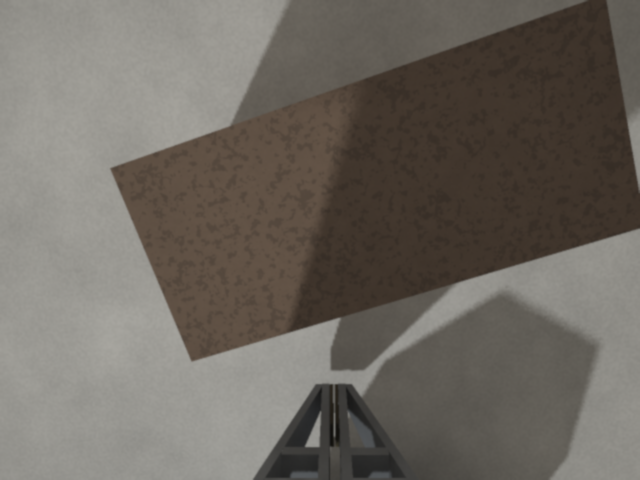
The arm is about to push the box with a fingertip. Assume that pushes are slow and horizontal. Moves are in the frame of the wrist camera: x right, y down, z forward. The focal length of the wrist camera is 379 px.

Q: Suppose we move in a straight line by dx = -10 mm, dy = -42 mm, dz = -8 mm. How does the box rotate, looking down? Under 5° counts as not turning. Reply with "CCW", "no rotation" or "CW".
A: CW

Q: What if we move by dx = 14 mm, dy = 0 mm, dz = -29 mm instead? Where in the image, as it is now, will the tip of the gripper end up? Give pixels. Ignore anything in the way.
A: [426, 465]
